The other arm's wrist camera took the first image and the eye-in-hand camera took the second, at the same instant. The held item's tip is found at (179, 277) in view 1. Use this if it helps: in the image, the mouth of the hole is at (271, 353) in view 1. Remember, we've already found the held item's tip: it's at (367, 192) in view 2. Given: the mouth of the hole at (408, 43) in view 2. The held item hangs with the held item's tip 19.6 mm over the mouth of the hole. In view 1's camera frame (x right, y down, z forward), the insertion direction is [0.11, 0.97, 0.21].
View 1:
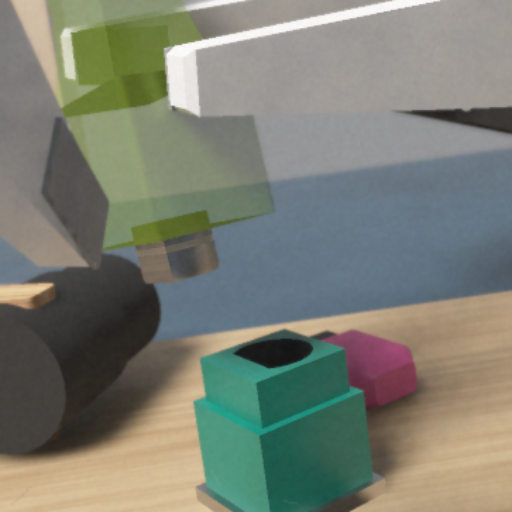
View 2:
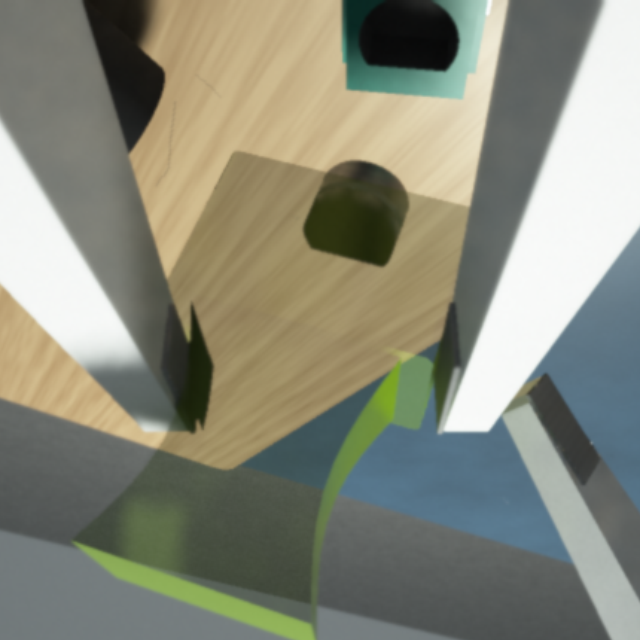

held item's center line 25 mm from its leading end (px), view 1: (148, 150)
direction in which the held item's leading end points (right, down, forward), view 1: [0.23, 0.97, 0.07]
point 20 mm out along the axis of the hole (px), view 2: (396, 128)
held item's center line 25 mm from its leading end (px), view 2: (321, 305)
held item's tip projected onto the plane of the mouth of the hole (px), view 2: (379, 113)
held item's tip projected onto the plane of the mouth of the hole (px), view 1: (194, 372)
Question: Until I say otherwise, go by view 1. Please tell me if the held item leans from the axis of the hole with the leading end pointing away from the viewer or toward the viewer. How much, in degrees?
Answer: 9° toward
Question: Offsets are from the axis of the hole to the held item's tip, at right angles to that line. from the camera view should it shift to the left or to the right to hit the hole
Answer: to the right
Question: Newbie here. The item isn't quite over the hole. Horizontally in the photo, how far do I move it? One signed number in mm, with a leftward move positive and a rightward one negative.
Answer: -15.6 mm
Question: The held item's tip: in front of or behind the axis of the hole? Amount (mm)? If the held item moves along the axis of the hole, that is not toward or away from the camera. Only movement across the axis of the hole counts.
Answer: 3.6 mm in front
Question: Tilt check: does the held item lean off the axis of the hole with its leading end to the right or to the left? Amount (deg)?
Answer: 5° right
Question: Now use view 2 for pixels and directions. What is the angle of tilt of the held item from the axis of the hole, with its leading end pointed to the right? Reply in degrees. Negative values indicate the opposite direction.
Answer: 10
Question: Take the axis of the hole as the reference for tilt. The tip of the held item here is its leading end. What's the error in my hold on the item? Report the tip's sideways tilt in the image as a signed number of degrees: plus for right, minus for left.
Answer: 10°
